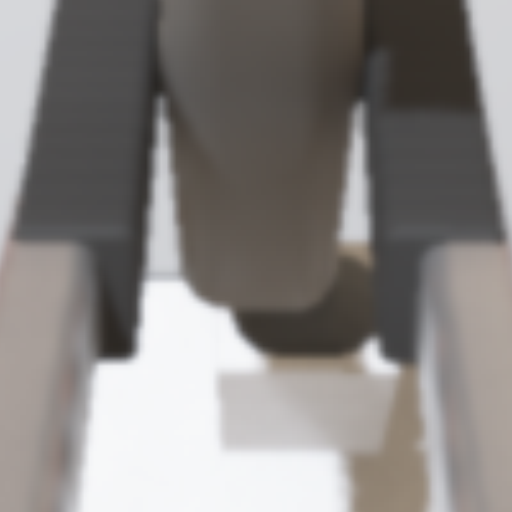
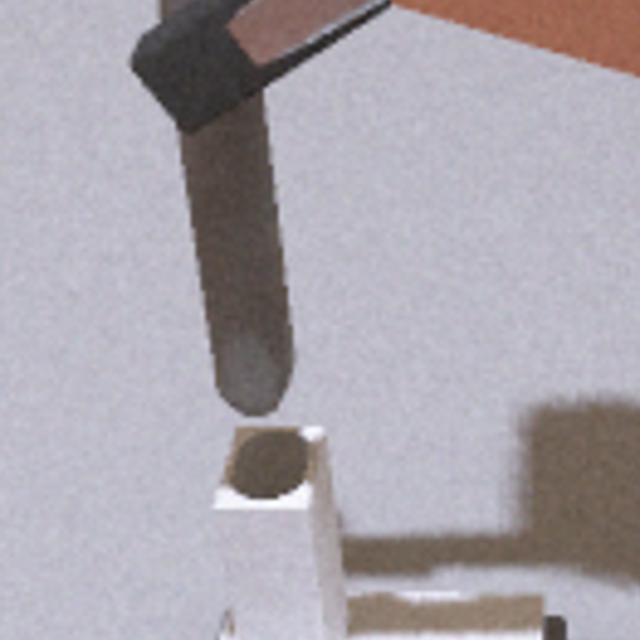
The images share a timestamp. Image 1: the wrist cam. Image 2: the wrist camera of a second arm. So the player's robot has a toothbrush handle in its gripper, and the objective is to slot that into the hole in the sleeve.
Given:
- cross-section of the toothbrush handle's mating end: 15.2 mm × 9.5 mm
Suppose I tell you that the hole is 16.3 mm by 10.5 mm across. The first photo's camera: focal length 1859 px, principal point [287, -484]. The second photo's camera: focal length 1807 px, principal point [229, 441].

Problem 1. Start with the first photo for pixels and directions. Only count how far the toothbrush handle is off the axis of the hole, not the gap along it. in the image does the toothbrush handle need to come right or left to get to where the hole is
right
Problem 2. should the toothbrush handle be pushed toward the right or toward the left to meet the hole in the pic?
toward the right
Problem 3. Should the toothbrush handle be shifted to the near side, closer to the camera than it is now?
No
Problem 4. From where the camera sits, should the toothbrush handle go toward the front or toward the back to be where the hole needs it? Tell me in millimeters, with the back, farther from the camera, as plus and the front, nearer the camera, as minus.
+1.3 mm
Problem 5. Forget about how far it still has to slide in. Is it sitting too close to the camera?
Yes
